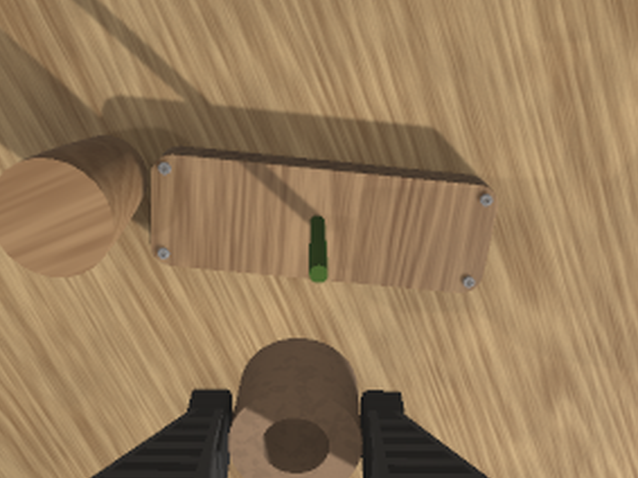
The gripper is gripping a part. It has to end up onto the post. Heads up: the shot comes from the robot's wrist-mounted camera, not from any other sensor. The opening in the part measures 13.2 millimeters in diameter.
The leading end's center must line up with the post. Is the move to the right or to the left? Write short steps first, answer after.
Leading end at (298, 388), post at (318, 274)
Gap along the axis ≈ 65.7 mm
Pushed straight on, it lands at (302, 277)
Its miss has a component of 16.3 px to the left
Scale that way ≈ 3.19 px/mm
Offset = 16.3 / 3.19 = 5.1 mm
Final answer: Right
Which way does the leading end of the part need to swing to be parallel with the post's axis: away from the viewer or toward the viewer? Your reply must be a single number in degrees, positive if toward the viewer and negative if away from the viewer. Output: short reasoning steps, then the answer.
Leading end at (298, 388)
10 mm back along its center line: (297, 415)
If it were straight, that would be at (298, 414)
The difference has a component of 1.3 px away from the viewer
At about 4.1 px/mm, that's 1.3 / 4.1 = 0.3 mm
Its rear end leans asin(0.3 / 10) = 2° that way, so its leading end points toward the viewer
Final answer: -2
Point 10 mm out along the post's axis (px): (319, 286)
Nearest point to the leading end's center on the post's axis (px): (322, 384)
